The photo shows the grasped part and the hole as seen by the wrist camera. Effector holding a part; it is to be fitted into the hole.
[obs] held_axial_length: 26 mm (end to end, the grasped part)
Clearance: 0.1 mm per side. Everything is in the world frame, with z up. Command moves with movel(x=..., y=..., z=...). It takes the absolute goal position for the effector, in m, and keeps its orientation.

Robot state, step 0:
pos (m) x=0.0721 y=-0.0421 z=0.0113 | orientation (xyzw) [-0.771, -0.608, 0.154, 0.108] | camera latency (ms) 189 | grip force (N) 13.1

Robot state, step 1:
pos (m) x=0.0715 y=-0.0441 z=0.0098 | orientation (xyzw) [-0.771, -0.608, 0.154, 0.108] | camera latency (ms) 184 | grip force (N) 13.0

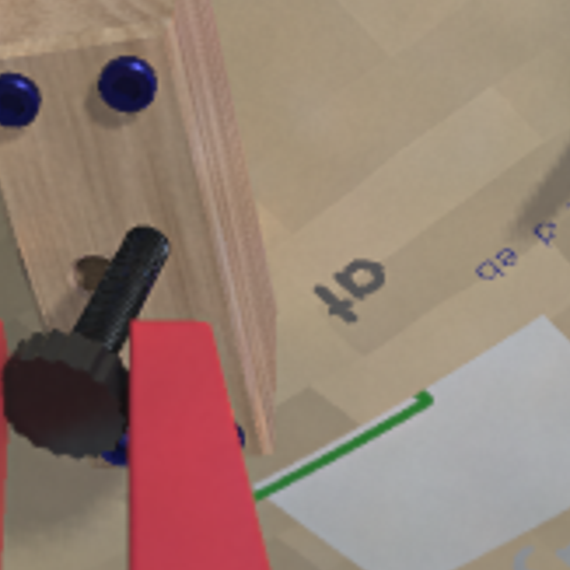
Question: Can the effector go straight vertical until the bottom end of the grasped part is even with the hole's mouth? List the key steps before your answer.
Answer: Now at x=0.0715 y=-0.0441 z=0.0098
Move by x=0.0000 y=0.0000 z=-0.0037
x: 0.0715 + 0.0000 = 0.0715
y: -0.0441 + 0.0000 = -0.0441
z: 0.0098 - 0.0037 = 0.0061
Answer: movel(x=0.0715, y=-0.0441, z=0.0061)
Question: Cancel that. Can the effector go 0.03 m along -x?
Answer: movel(x=0.0415, y=-0.0441, z=0.0098)
